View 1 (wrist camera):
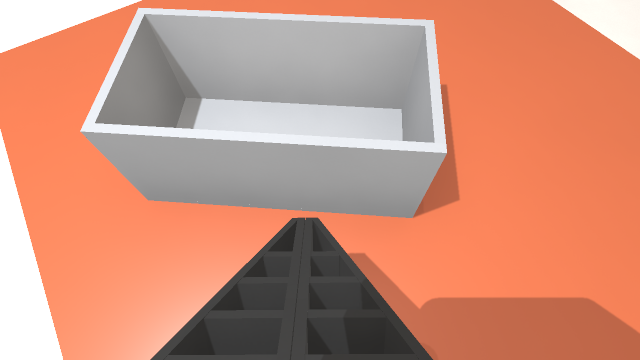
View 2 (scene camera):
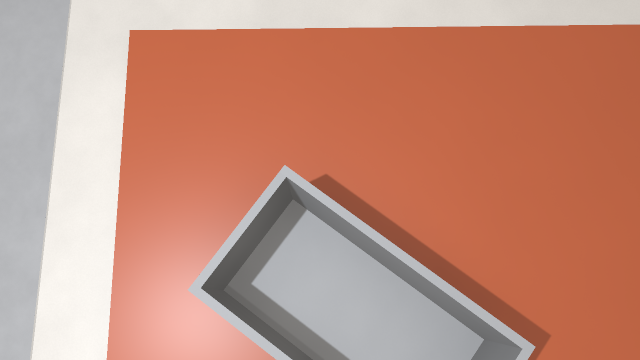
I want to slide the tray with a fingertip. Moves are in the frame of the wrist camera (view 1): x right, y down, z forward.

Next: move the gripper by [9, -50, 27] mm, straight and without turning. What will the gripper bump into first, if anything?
The tray
